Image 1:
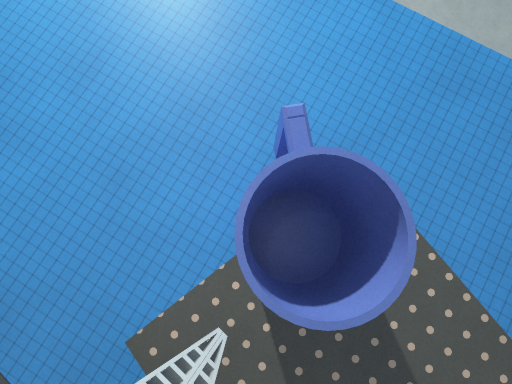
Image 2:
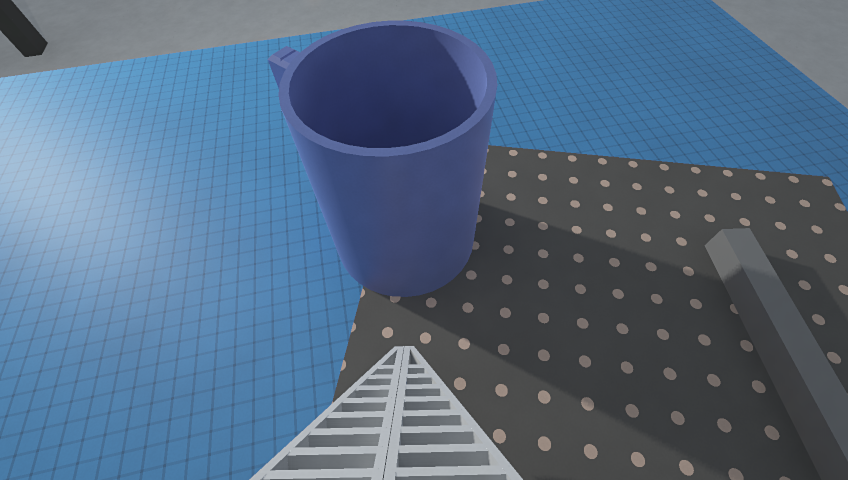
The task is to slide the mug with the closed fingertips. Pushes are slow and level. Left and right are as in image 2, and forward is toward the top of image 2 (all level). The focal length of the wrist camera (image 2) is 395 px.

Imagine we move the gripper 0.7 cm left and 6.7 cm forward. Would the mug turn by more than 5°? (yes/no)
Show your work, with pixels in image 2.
The push goes from (404, 360) to (394, 219).
In image 2, it goes mostly up.
The center of mass is at (389, 177). Projected to the push's height, it's at (391, 192).
The push's line passes through the center of mass.
Pushing up, through the center of mass, slides it with almost no turn.
Answer: no

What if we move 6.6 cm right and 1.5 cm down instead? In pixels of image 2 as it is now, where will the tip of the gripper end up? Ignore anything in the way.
(566, 369)

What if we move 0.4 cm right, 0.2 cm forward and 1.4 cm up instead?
(412, 342)
